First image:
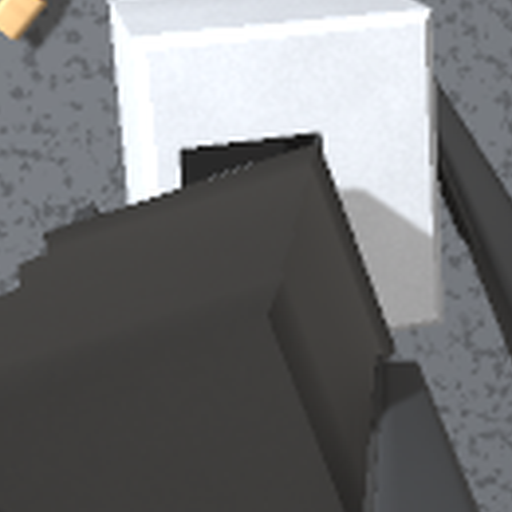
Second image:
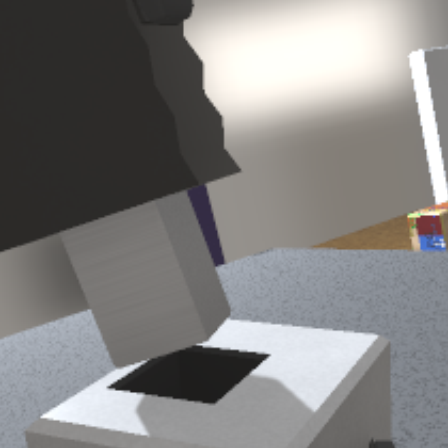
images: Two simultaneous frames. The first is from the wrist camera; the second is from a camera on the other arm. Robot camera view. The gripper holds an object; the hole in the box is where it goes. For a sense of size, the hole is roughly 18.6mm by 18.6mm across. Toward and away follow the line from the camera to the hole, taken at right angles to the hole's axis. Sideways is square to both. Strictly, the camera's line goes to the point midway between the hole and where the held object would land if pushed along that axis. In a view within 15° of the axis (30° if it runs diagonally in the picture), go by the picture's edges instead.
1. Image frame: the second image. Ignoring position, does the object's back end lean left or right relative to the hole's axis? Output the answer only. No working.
left

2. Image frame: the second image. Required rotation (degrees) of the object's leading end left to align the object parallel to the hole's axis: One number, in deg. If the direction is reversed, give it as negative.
14.9

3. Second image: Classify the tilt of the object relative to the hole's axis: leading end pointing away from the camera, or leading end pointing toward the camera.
toward

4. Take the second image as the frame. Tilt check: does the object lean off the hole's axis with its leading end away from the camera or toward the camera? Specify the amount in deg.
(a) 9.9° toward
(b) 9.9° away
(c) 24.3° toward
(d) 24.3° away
a

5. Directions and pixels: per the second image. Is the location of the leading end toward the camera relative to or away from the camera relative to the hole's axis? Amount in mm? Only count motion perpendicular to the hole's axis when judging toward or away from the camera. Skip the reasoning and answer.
away, 1.1 mm

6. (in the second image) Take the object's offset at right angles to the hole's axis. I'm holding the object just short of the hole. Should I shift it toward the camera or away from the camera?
I should shift it toward the camera.

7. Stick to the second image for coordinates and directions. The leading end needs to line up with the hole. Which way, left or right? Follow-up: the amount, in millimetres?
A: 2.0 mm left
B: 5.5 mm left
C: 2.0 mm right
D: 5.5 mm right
C

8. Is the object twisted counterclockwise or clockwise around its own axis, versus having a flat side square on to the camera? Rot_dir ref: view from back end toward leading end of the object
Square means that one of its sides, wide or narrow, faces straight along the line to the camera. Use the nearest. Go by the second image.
clockwise

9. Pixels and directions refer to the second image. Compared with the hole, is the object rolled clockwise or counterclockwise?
counterclockwise

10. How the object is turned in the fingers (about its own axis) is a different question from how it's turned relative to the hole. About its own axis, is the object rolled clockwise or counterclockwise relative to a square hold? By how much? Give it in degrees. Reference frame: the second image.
counterclockwise, 18.8°
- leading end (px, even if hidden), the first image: [247, 224]
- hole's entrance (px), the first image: [256, 208]
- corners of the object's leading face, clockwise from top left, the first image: [174, 190], [280, 156], [319, 257], [215, 290]
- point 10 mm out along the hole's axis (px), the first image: [270, 230]
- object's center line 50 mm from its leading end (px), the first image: [182, 395]
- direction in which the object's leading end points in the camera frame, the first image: [0.01, -0.24, 0.97]
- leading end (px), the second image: [177, 340]
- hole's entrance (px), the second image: [192, 370]
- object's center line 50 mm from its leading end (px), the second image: [65, 54]
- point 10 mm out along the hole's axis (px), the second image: [187, 316]
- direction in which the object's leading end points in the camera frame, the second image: [0.32, 0.93, 0.17]
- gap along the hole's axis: 5.4 mm
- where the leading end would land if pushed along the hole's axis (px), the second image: [180, 369]
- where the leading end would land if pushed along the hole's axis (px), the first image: [240, 212]
